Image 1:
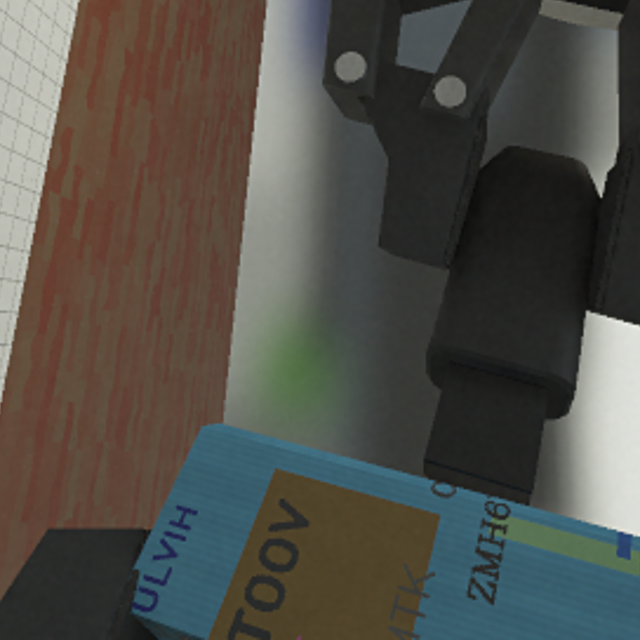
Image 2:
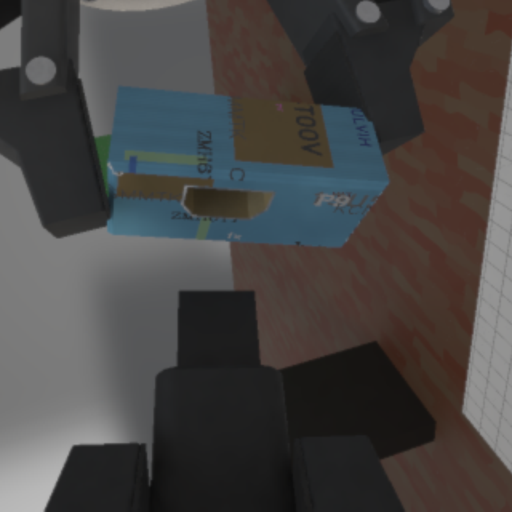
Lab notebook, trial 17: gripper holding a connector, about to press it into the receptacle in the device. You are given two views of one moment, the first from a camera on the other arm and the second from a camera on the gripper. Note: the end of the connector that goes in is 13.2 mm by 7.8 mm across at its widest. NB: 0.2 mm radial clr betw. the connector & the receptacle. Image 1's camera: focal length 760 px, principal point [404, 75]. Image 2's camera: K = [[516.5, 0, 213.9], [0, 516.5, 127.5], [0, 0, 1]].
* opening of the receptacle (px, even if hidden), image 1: [456, 512]
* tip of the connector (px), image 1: [475, 488]
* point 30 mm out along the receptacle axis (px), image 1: [512, 259]
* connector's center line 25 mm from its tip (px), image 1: [513, 308]
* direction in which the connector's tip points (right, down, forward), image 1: [-0.28, 0.67, -0.69]
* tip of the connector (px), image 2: [215, 298]
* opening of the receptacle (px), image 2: [225, 203]
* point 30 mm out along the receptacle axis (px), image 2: [235, 409]
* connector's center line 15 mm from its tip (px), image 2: [218, 390]
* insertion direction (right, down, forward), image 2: [-0.03, -0.76, 0.65]
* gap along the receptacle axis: 8.7 mm
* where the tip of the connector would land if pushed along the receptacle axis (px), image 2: [214, 254]
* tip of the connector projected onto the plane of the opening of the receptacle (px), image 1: [458, 567]
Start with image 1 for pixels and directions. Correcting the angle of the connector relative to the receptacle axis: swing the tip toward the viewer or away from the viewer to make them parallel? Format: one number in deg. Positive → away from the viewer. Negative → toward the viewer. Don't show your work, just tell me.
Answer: -1
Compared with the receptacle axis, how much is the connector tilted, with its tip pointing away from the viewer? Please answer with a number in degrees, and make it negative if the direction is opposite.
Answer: 1
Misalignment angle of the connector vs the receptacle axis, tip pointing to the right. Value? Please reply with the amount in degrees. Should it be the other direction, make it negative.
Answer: 0
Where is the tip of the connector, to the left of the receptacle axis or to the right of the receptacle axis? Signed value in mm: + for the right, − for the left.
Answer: 1.5
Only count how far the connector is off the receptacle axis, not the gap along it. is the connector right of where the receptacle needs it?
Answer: yes
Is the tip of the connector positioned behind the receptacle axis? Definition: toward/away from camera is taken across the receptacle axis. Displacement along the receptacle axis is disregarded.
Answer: yes
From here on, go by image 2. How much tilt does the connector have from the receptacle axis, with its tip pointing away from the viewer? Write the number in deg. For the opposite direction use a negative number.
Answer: 1
